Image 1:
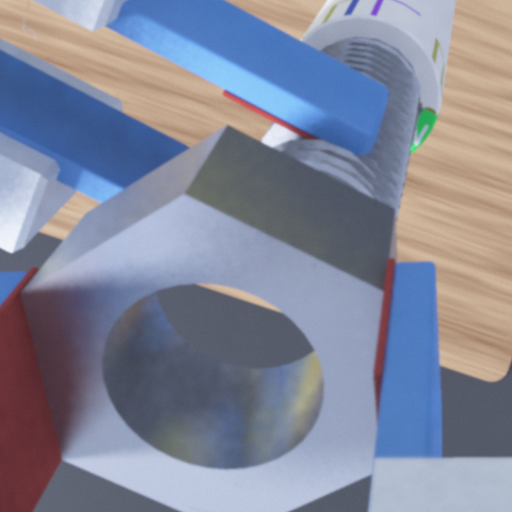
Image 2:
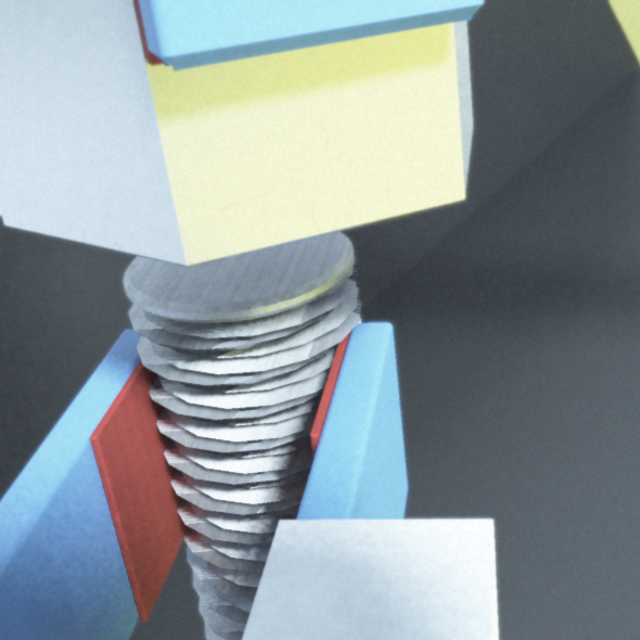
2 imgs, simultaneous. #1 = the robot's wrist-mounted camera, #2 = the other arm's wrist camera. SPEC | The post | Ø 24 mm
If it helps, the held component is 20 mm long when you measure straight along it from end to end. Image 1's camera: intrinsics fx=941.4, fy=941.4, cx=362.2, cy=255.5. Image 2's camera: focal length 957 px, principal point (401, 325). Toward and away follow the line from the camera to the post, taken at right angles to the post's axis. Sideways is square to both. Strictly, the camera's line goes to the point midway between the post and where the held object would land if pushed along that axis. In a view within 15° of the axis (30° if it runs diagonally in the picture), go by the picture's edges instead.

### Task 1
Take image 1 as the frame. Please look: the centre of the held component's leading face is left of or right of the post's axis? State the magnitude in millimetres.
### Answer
Left, 4 mm
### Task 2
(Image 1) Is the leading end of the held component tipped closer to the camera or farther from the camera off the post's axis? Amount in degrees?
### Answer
Farther, 0.8 degrees
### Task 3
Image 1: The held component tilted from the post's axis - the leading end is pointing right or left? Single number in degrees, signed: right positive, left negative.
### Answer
-1.9
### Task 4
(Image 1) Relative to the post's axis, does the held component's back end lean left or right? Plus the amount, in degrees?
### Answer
Right, 1.9 degrees
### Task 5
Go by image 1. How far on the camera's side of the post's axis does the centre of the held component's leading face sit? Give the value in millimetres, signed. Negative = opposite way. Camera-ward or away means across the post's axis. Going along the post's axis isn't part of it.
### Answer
-4
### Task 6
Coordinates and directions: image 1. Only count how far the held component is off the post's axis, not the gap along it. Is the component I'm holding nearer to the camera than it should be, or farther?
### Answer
It's farther than it should be.
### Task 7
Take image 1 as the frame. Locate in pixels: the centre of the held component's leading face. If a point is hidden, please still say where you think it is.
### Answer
(248, 289)
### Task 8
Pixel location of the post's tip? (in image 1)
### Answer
(304, 241)
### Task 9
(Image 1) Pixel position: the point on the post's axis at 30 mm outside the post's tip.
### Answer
(256, 367)
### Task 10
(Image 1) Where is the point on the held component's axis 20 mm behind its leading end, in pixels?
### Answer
(213, 379)
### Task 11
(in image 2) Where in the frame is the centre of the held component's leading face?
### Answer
(259, 174)
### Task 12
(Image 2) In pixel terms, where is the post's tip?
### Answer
(238, 255)
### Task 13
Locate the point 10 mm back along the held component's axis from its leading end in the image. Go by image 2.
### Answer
(241, 63)
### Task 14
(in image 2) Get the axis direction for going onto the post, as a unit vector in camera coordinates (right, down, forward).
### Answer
[0.08, 0.88, 0.47]
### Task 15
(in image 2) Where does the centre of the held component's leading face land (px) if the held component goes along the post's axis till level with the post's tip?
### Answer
(274, 270)
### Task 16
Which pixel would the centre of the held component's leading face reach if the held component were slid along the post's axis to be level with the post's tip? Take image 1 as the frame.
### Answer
(264, 254)
